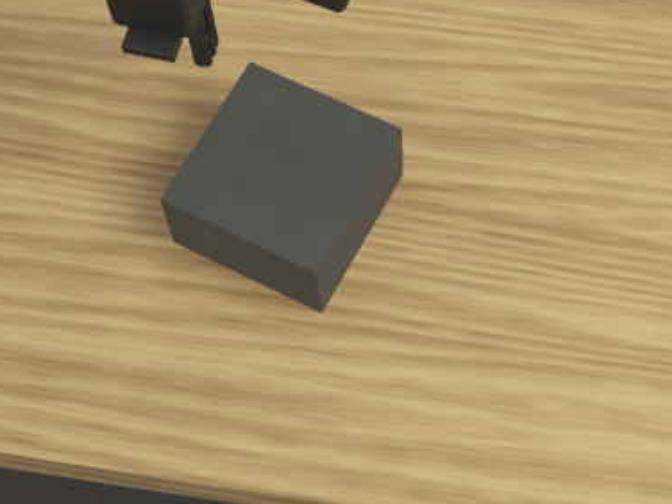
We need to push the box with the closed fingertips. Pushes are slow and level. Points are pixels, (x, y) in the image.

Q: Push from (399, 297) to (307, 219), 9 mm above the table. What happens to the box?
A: It slides along with almost no turn.
